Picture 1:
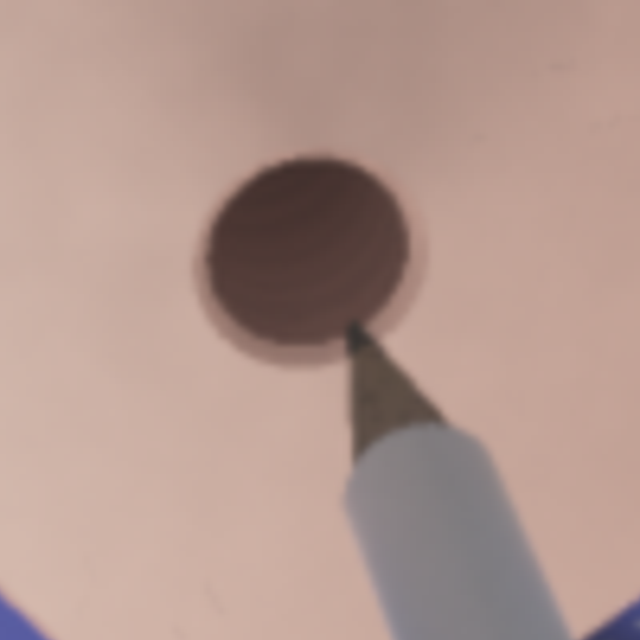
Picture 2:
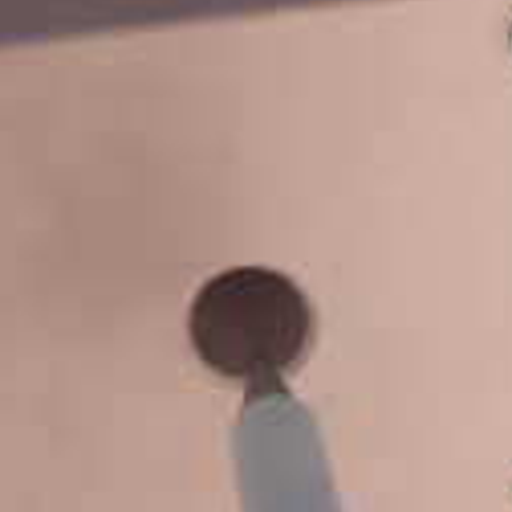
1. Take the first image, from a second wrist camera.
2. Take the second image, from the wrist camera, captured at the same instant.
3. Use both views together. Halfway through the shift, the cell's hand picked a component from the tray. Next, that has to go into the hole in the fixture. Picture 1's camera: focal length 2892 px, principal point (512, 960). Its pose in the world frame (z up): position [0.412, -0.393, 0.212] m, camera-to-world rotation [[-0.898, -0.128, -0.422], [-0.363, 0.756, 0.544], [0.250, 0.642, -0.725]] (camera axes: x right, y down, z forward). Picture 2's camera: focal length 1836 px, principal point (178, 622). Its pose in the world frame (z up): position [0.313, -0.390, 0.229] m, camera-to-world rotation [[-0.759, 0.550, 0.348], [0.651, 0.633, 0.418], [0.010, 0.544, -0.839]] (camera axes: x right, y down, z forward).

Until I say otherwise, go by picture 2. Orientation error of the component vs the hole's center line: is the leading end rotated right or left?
left

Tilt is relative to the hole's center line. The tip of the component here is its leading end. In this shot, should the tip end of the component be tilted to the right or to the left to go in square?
It should be tilted to the right.

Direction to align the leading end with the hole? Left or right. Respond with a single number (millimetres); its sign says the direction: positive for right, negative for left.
-0.6

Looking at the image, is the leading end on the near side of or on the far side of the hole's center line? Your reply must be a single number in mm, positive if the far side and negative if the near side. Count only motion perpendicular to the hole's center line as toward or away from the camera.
-0.6
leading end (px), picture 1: (353, 327)
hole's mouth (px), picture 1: (311, 261)
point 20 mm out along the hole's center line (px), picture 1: (385, 433)
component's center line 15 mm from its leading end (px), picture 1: (414, 475)
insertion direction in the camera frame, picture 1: [-0.25, -0.64, 0.72]
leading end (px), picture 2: (257, 355)
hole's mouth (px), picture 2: (248, 327)
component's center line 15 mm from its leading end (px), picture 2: (273, 429)
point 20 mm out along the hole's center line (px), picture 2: (257, 418)
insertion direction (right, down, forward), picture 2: [-0.01, -0.54, 0.84]
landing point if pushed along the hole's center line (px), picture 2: (254, 321)
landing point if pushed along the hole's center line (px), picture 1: (325, 262)

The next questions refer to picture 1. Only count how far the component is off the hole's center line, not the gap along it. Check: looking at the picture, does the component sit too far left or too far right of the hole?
Too far right

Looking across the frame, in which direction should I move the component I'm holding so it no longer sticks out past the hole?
To the left.
